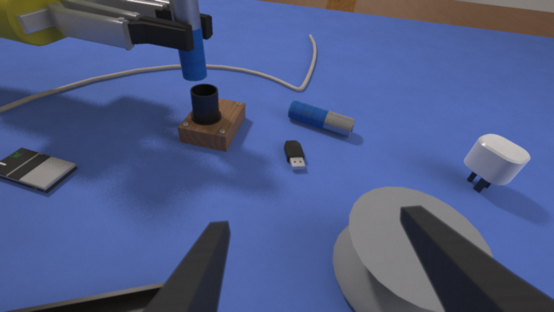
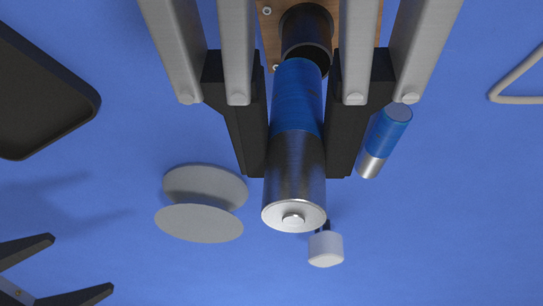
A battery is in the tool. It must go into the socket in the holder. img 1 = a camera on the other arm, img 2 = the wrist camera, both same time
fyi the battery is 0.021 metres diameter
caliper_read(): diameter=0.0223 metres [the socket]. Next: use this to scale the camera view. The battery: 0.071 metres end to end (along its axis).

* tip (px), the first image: [195, 76]
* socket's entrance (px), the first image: [204, 90]
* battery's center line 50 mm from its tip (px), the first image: [185, 15]
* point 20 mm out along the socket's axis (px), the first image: [202, 69]
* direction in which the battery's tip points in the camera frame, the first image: [-0.04, 0.75, 0.66]
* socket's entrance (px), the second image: [306, 64]
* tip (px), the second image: [297, 76]
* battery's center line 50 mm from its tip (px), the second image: [295, 167]
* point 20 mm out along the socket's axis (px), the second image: [307, 94]
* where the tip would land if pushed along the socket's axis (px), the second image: [297, 55]
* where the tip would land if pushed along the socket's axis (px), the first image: [196, 90]
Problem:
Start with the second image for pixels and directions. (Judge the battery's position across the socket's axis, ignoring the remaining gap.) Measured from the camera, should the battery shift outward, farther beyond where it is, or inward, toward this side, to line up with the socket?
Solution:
Outward
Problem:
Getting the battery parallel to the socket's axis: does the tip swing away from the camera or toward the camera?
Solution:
toward
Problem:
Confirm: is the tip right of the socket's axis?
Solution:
no
